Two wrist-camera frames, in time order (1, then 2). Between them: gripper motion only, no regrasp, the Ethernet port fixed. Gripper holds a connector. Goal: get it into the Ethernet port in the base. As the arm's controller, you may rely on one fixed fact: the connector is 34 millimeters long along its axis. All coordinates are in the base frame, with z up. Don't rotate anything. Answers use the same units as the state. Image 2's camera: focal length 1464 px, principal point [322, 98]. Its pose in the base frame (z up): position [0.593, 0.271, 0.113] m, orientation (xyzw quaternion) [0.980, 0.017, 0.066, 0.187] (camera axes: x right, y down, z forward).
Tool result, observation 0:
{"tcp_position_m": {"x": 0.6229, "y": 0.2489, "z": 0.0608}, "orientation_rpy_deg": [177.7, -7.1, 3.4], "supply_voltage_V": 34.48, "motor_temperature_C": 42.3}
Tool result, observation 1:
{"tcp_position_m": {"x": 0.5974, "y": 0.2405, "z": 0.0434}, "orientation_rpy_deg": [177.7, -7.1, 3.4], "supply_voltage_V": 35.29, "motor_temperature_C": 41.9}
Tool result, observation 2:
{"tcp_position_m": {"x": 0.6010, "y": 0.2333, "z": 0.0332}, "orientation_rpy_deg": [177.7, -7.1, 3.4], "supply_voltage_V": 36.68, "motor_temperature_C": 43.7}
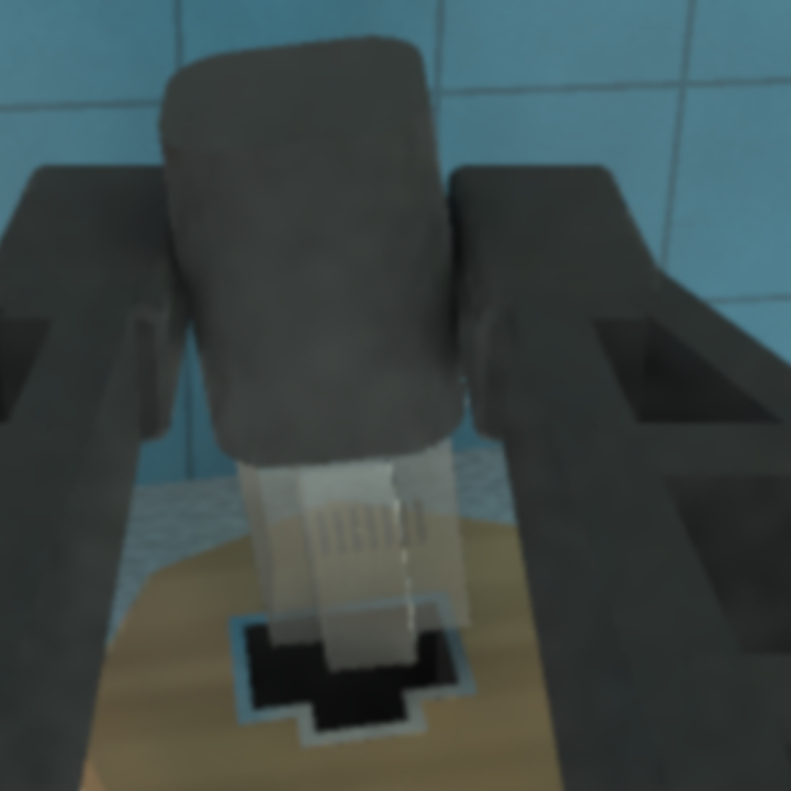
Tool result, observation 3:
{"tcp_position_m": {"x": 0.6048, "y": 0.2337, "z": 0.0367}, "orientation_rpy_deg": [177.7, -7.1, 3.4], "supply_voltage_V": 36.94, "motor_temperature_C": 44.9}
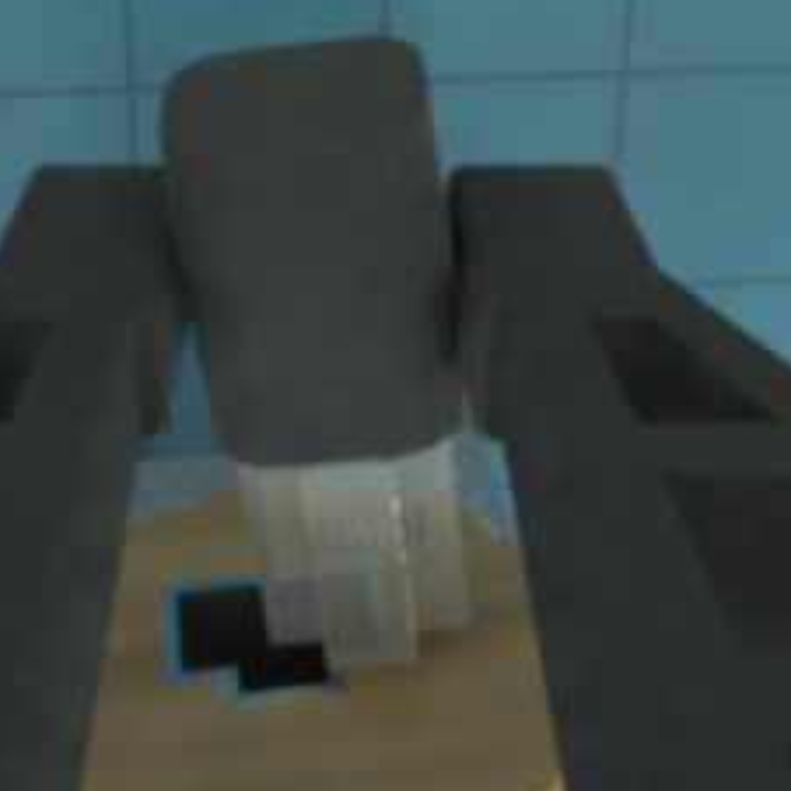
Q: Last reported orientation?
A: [177.7, -7.1, 3.4]

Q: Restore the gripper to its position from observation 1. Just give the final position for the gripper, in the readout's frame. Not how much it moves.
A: {"x": 0.5974, "y": 0.2405, "z": 0.0434}

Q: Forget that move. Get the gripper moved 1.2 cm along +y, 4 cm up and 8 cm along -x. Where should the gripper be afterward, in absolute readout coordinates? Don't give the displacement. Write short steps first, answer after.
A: Now at {"x": 0.6048, "y": 0.2337, "z": 0.0367}
Move by {"x": -0.0800, "y": 0.0120, "z": 0.0400}
x: 0.6048 - 0.0800 = 0.5248
y: 0.2337 + 0.0120 = 0.2457
z: 0.0367 + 0.0400 = 0.0767
Answer: {"x": 0.5248, "y": 0.2457, "z": 0.0767}
